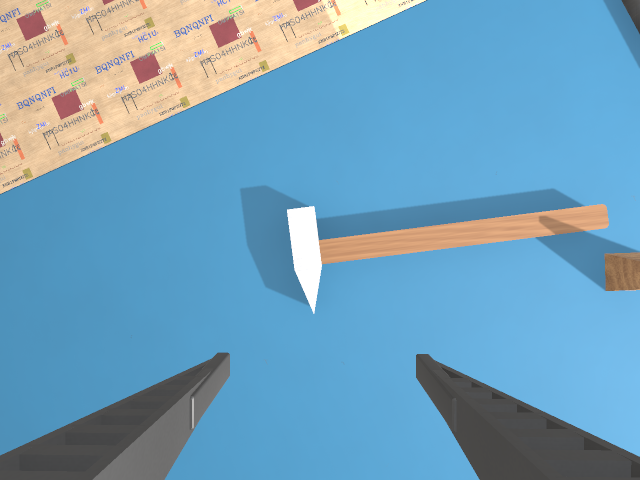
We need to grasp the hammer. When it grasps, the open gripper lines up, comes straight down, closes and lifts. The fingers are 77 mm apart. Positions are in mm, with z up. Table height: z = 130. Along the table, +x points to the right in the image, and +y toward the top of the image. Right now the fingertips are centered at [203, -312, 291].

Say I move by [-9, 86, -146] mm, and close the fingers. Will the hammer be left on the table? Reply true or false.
true
